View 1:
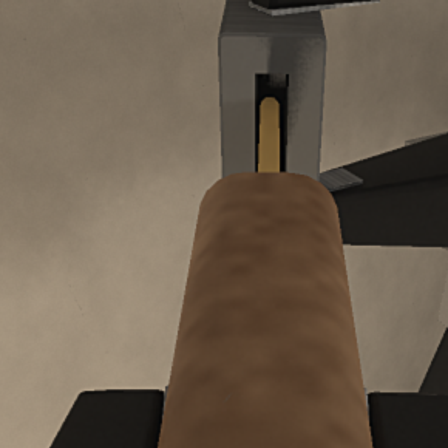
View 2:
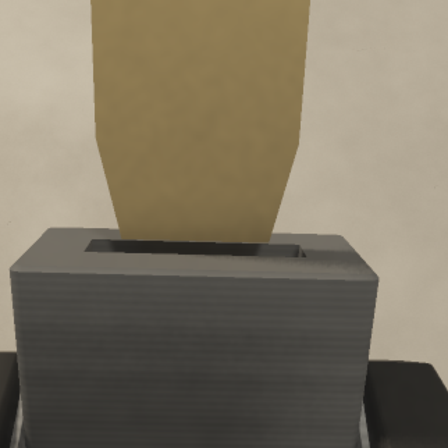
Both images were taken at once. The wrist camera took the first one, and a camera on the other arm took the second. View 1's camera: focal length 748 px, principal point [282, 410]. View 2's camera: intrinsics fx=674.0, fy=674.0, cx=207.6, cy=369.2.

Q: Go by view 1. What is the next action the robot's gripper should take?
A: It's lined up and straight, so guide it straight in.
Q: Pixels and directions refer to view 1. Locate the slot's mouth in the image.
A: [271, 139]
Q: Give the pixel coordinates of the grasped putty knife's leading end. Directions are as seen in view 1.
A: [269, 141]
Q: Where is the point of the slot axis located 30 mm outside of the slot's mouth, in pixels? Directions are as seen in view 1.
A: [270, 236]
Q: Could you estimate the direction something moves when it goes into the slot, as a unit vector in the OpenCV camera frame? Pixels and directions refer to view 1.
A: [-0.01, -0.64, 0.76]
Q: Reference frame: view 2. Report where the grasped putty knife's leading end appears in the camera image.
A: [195, 239]
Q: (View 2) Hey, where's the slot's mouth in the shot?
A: [195, 248]
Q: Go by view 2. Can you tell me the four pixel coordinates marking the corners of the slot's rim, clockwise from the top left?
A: [92, 239], [299, 244], [307, 257], [83, 251]
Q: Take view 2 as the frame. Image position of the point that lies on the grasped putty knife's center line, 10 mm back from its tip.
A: [198, 113]
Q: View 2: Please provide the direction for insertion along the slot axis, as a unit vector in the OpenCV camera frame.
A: [-0.03, 0.92, 0.40]
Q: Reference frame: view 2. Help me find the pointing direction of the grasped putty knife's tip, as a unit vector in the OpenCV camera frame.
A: [-0.03, 0.92, 0.40]
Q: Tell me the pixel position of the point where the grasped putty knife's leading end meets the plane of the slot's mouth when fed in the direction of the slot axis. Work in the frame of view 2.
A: [195, 247]
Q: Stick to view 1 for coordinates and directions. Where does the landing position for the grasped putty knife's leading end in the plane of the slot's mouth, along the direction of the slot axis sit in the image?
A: [269, 140]
